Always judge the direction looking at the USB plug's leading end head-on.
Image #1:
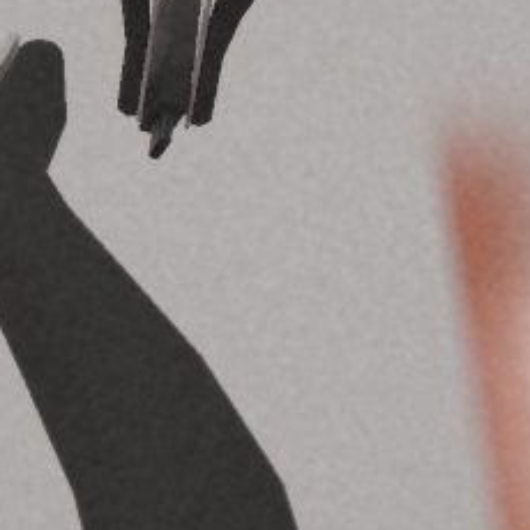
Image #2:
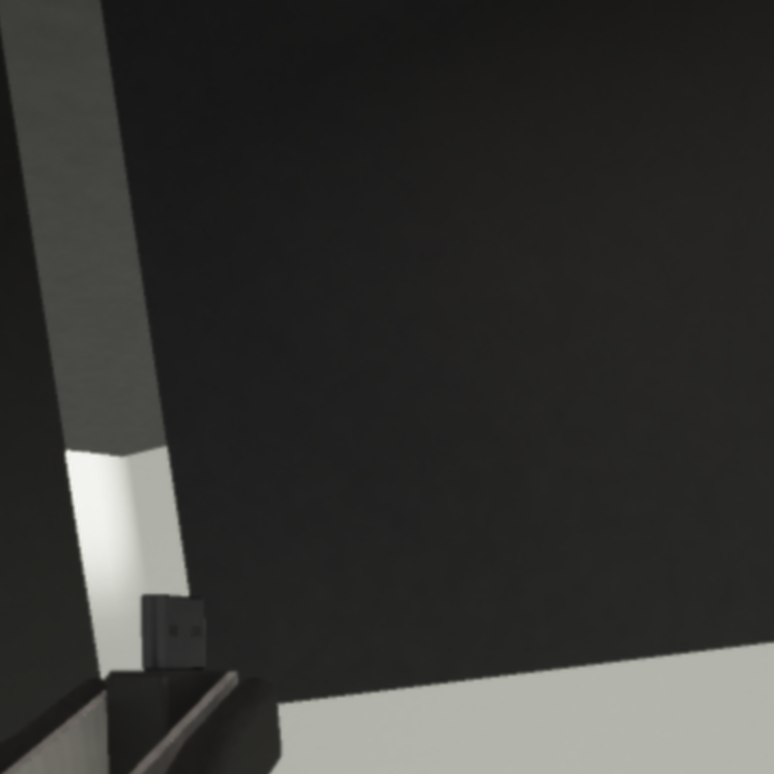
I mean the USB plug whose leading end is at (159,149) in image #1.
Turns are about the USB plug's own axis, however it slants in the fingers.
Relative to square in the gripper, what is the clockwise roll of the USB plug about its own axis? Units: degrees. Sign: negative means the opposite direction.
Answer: 15
